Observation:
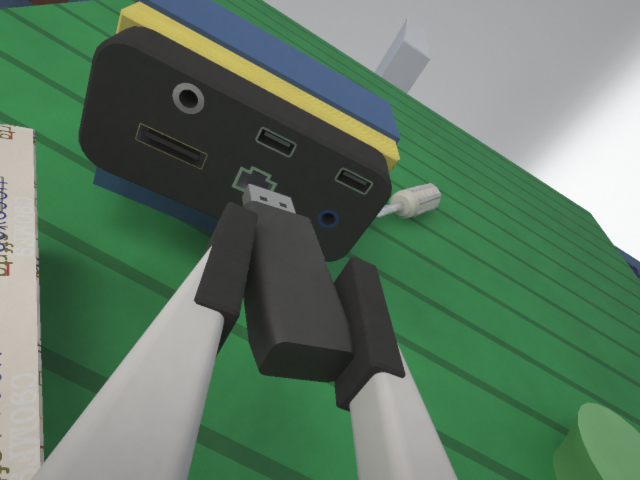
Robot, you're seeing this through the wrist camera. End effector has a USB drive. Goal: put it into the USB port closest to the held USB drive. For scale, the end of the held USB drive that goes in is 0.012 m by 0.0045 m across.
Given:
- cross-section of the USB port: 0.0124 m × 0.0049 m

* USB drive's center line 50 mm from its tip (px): [305, 353]
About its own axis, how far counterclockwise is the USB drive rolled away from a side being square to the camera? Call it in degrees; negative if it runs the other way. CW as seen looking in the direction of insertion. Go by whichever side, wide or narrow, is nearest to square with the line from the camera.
-36
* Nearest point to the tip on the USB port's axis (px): [258, 212]
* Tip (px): [266, 197]
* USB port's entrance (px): [276, 142]
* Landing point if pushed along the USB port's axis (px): [282, 129]
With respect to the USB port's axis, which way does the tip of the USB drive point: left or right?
Left
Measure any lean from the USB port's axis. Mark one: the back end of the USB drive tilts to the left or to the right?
right
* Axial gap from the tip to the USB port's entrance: 43.3 mm
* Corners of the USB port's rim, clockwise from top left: [262, 128], [295, 144], [289, 156], [256, 140]
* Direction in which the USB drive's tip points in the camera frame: [-0.23, -0.60, 0.77]
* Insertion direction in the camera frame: [0.03, -0.61, 0.79]
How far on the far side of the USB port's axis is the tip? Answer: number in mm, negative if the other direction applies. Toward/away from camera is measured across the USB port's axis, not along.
-5.3
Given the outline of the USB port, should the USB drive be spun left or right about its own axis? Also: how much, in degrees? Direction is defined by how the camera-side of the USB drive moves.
0 degrees
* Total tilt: 15 degrees
